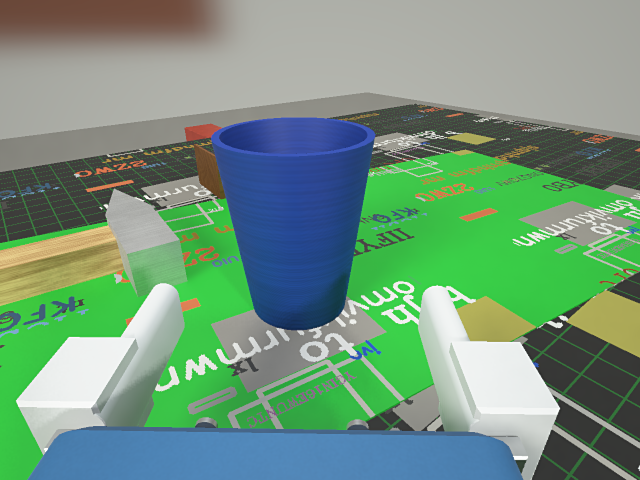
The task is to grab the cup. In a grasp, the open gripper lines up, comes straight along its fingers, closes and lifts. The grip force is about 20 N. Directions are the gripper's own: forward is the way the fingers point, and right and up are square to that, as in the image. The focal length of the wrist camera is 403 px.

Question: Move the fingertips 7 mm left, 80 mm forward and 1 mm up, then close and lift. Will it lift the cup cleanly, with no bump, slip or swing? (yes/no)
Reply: yes
